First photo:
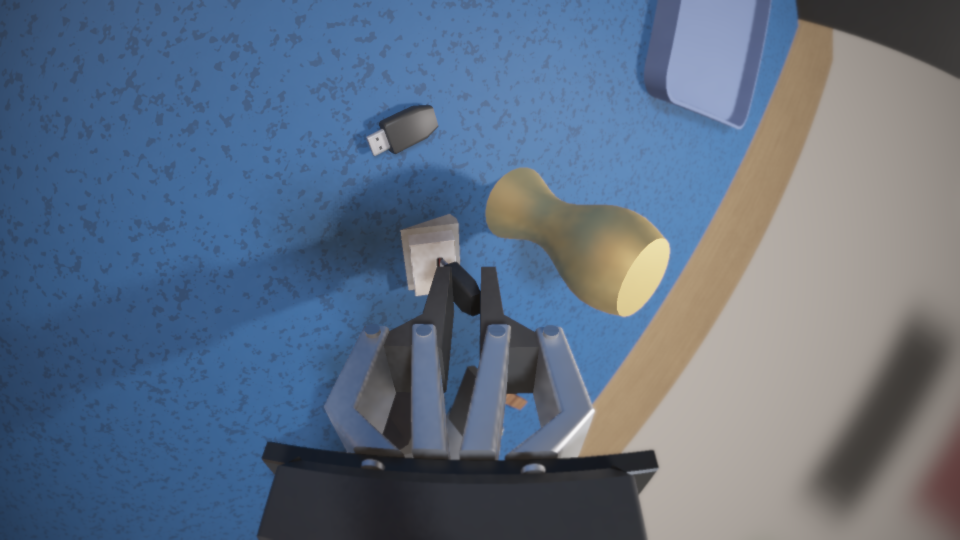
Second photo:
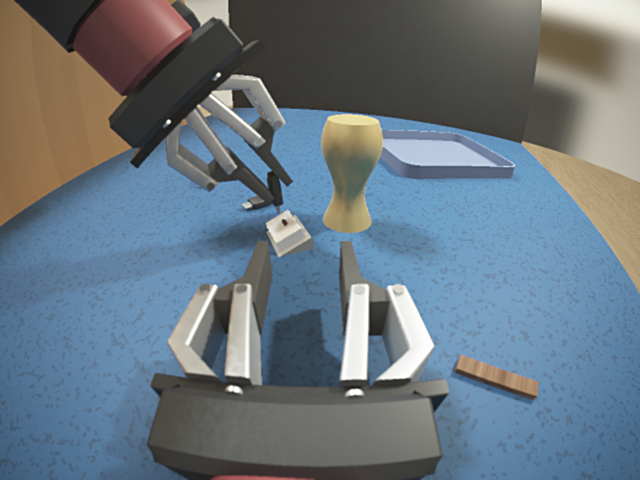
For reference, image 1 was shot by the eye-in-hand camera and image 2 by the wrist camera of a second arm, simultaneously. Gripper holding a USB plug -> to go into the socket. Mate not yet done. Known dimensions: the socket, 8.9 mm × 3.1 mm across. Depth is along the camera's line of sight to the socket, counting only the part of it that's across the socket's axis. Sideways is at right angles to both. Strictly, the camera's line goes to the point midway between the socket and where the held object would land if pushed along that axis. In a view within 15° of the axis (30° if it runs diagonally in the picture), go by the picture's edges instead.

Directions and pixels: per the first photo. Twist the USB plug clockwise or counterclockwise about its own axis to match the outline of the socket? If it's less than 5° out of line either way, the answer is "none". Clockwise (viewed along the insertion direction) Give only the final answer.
none

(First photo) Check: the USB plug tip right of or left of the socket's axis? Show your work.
Tip at (442, 267), socket at (440, 266)
Gap along the axis ≈ 7.8 mm
Pushed straight in, it lands at (440, 257)
Its miss has a component of 2.0 px right
Scale that way ≈ 2.38 px/mm
Offset = 2.0 / 2.38 = 0.8 mm
Final answer: right

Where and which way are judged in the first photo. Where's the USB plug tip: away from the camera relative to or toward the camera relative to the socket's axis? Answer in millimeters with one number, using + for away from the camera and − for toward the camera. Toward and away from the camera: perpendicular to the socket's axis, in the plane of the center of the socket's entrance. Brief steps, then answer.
The first photo: tip at (442, 267), socket at (440, 266)
The second photo: tip at (278, 210), socket at (284, 222)
Let g be the gap along the axis, d the offset away from the first photo's camera, and s the offset to the right in the first photo
s ≈ 0.8 mm
In the first photo it looks 0.9 mm out along the axis: 0.57 g + 0.82 d = 0.9
In the second photo it looks 8.9 mm out along the axis: 0.82 g - 0.56 d + 0.07 s = 8.9
Solving: g = 7.8 mm, d = -4.3 mm
Final answer: -4.3

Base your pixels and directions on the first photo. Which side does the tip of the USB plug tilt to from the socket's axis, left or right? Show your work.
Tip at (442, 267)
20 mm back along its center line: (466, 294)
If it were straight, that would be at (450, 298)
The difference has a component of 17.0 px right
At about 2.75 px/mm, that's 17.0 / 2.75 = 6.2 mm
Its back end leans asin(6.2 / 20) = 18° that way, so its tip points left
Final answer: left
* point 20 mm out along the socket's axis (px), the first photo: (447, 294)
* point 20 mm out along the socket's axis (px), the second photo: (271, 200)
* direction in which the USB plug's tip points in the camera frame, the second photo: [0.07, 0.81, 0.59]
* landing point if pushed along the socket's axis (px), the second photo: (283, 219)

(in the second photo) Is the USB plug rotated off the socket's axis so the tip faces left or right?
left

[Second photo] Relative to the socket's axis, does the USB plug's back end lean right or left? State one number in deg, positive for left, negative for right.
-18
